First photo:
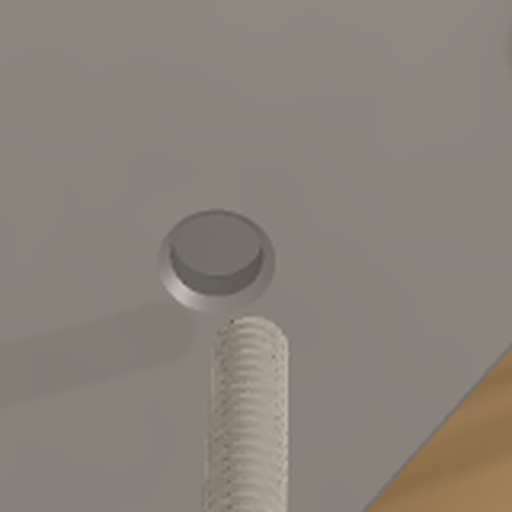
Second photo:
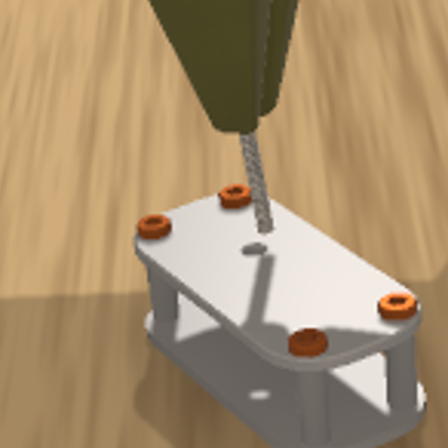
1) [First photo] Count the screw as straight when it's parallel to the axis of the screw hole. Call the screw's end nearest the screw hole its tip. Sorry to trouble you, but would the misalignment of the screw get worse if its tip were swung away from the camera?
Yes
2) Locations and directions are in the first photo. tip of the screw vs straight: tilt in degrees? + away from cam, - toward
+5°
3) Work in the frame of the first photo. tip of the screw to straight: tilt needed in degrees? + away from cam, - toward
-5°
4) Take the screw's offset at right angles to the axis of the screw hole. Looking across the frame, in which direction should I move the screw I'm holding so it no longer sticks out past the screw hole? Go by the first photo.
To the left.
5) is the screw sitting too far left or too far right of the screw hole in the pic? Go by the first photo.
too far right
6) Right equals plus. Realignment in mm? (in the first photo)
-1.4 mm
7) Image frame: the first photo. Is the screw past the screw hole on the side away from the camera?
Yes
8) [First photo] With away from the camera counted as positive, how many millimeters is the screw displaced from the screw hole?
1.9 mm
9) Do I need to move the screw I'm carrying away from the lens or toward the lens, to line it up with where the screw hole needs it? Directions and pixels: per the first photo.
I need to move it toward the lens.
